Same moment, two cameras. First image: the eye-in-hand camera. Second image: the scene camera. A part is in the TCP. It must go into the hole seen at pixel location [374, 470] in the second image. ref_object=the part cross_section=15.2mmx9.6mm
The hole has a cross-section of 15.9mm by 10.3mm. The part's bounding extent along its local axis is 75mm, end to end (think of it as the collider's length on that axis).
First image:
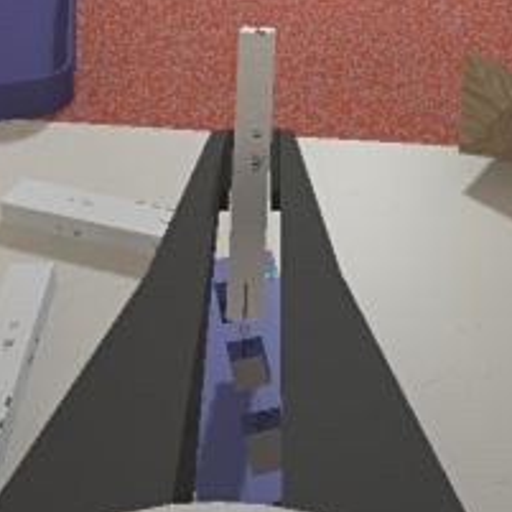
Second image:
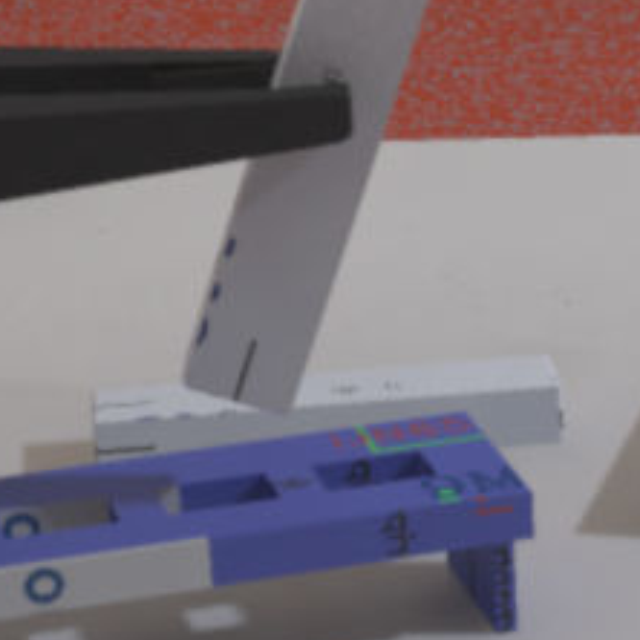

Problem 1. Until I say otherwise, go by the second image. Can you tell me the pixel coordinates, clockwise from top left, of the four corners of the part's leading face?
(187, 363), (285, 391), (285, 416), (185, 387)
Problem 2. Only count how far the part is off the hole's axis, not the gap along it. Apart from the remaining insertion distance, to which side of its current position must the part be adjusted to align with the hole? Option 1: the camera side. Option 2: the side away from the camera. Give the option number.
2
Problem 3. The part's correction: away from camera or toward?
Away from the camera.
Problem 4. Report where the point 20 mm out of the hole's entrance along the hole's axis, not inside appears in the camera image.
(366, 336)
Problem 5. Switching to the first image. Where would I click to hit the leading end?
(245, 308)
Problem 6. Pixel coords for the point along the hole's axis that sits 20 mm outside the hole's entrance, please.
(233, 244)
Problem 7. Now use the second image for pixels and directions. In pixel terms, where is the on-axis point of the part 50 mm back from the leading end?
(344, 55)
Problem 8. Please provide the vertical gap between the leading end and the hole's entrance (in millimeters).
15 mm
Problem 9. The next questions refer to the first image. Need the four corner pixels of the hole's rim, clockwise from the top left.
(214, 283), (246, 277), (256, 317), (221, 323)
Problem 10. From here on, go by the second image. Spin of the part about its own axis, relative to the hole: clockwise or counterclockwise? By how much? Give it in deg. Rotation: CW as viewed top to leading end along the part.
clockwise, 13°
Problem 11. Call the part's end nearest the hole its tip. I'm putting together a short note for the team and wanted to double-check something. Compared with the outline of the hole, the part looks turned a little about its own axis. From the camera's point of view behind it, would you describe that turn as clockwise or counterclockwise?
Clockwise
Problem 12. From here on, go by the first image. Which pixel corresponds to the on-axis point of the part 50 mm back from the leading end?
(253, 121)
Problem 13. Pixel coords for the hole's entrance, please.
(234, 299)
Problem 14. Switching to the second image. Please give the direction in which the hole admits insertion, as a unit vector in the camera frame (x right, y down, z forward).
[0.05, 0.93, 0.37]
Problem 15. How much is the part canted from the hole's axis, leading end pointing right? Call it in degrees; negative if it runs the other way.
-21
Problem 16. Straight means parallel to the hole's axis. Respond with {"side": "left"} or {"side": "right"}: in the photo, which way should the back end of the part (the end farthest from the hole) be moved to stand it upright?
{"side": "left"}
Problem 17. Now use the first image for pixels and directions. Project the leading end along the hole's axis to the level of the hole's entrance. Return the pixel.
(246, 351)
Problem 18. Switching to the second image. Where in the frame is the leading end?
(235, 389)
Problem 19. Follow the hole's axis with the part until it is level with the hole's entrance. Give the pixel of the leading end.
(243, 489)
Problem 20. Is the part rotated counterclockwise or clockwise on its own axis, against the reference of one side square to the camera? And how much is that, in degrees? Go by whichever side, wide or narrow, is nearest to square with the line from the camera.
counterclockwise, 6°
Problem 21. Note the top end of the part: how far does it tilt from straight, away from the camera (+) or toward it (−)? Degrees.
-3°
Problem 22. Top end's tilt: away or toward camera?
toward
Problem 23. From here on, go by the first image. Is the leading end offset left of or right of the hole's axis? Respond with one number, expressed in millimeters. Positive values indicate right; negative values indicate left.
3
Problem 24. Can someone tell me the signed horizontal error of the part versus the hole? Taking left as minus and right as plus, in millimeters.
+3 mm
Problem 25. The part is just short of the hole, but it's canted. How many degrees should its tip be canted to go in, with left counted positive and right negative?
-4°
